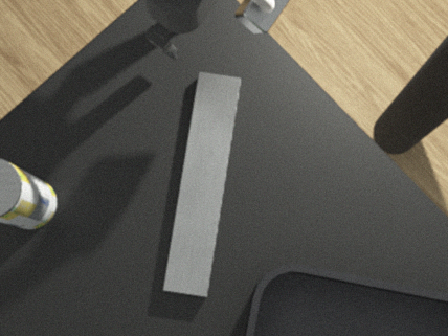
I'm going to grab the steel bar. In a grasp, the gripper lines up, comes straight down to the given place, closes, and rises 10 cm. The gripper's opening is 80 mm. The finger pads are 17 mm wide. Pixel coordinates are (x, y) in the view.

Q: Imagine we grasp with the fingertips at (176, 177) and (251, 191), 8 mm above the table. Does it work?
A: Yes.
